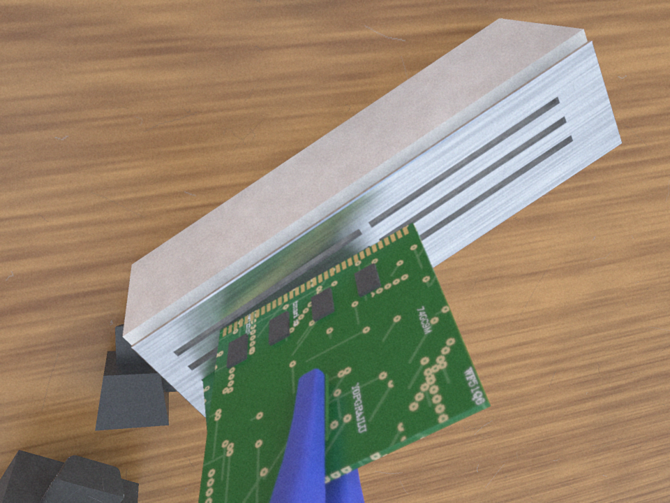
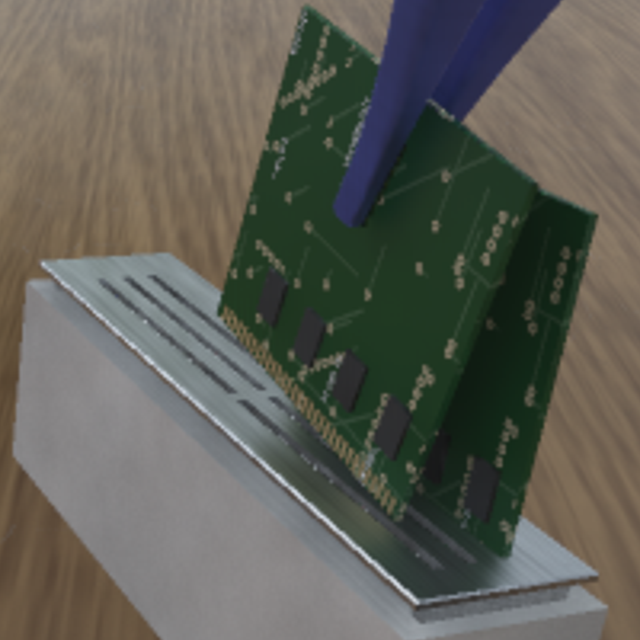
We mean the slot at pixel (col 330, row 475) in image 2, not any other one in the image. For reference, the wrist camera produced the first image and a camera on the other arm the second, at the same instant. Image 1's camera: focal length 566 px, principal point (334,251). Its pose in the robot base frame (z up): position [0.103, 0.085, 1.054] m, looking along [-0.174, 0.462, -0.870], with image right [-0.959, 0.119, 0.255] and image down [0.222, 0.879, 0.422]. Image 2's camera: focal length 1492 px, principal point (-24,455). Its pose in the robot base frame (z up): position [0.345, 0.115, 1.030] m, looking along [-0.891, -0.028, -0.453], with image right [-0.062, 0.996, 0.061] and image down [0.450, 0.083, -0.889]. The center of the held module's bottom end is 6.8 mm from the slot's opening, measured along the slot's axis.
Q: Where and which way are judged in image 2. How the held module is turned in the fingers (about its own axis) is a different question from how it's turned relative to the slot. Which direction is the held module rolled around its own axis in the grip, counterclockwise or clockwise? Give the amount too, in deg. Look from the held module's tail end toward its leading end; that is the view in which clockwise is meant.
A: Clockwise, 8 deg
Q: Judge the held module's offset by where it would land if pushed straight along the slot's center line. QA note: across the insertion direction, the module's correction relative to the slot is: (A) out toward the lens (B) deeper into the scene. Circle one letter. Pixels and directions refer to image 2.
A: A
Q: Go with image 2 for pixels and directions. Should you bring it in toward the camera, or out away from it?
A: In toward the camera
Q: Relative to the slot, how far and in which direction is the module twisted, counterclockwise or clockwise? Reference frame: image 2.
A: It's twisted 2° counterclockwise.
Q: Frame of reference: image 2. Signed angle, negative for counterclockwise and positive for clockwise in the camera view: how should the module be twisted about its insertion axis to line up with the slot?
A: 2°
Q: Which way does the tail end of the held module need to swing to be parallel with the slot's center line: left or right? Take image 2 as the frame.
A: Left
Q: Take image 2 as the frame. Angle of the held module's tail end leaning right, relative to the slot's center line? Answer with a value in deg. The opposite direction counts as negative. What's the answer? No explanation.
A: 7
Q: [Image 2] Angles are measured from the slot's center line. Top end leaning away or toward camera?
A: toward
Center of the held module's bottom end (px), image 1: (313,280)
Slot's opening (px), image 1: (267,293)
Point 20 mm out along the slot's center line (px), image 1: (278,328)
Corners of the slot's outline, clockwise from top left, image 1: (174,350), (357,229), (360,235), (179,355)
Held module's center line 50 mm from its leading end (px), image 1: (326,412)
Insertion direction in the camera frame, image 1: [-0.26, -0.42, 0.87]
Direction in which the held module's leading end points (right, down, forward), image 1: [-0.09, -0.53, 0.84]
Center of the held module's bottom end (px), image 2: (301,409)
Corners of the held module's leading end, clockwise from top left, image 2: (218,317), (225,317), (397,516), (390,517)
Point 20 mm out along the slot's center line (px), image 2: (348,377)
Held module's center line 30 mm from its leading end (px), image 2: (346,275)
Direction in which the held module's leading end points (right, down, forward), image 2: [-0.14, 0.78, 0.61]
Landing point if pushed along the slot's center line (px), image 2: (295,441)
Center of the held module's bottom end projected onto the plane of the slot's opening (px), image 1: (308,269)
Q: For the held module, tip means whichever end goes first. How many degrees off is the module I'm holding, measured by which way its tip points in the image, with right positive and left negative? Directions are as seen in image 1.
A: 11°
